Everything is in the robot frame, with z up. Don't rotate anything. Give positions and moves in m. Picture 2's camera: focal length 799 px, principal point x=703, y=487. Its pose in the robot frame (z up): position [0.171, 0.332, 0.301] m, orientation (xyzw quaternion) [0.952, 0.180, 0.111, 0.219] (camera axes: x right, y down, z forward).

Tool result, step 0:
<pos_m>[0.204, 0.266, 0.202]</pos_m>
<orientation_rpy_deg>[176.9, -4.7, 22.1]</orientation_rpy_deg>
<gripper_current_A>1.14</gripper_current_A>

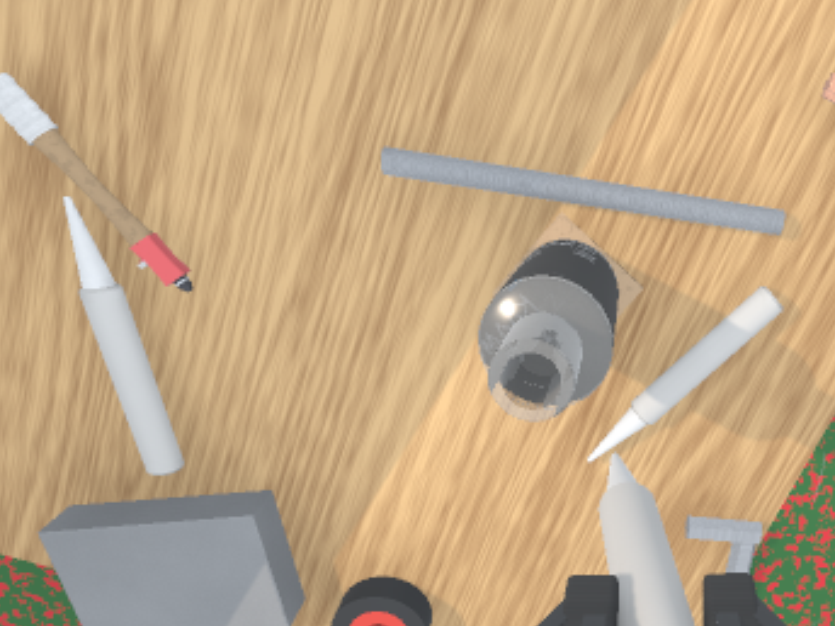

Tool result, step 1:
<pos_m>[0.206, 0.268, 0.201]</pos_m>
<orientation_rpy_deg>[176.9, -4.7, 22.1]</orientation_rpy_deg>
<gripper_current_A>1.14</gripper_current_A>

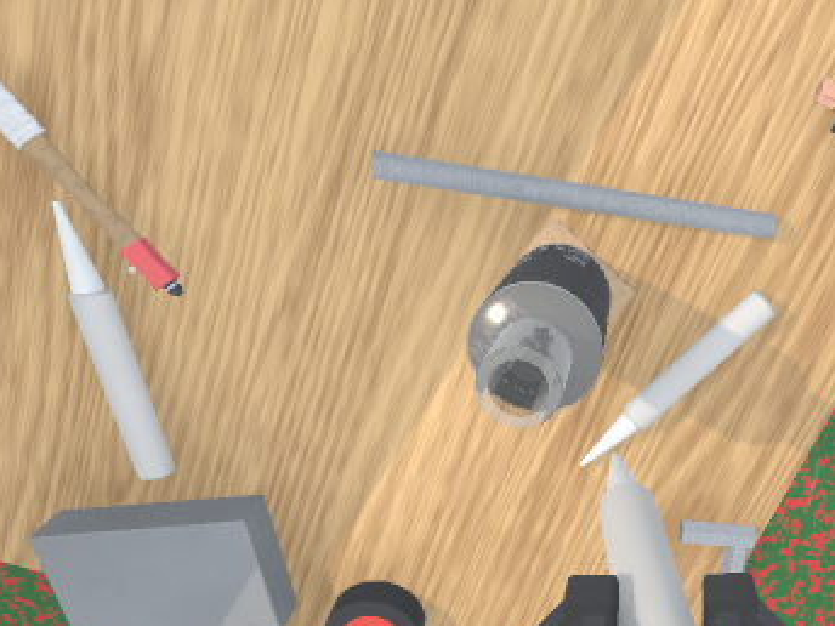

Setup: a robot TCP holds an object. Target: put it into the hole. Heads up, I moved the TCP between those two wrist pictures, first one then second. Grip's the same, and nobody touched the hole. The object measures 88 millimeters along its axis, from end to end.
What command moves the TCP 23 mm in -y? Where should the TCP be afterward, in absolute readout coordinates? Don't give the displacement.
[0.206, 0.245, 0.201]
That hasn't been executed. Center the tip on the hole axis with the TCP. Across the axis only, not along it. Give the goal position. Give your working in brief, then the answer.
Now at [0.206, 0.268, 0.201]
Move by [-0.024, 0.007, -0.002]
x: 0.206 - 0.024 = 0.182
y: 0.268 + 0.007 = 0.275
z: 0.201 - 0.002 = 0.199
So: [0.182, 0.275, 0.199]
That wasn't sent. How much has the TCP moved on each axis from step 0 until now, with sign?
[0.002, 0.002, -0.001]
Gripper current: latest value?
1.14 A
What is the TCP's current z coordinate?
0.201
